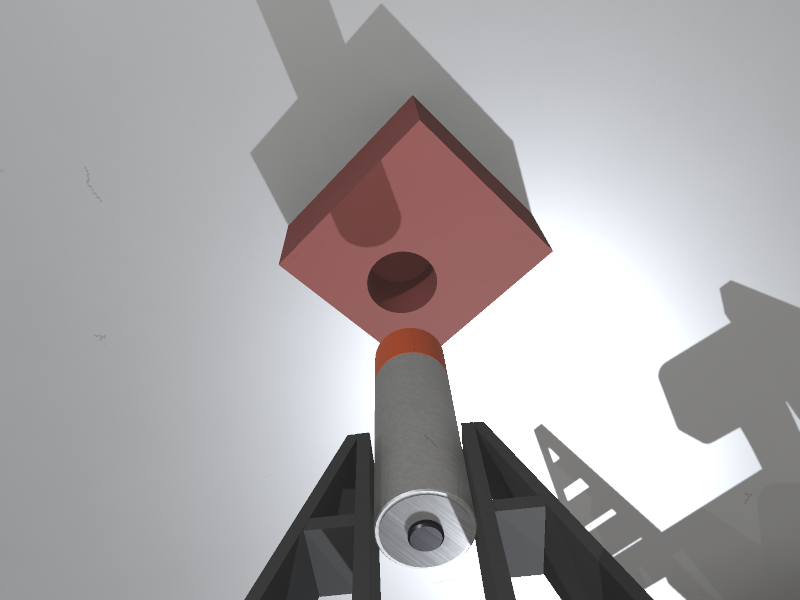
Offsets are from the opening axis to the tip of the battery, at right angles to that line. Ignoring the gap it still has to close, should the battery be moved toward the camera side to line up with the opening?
Yes
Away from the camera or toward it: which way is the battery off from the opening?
away
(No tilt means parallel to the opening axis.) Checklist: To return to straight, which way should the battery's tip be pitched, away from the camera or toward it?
The tip should be pitched 7° toward the camera.
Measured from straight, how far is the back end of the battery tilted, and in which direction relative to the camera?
7°, toward the camera
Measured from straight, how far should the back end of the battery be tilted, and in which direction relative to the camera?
7°, away from the camera
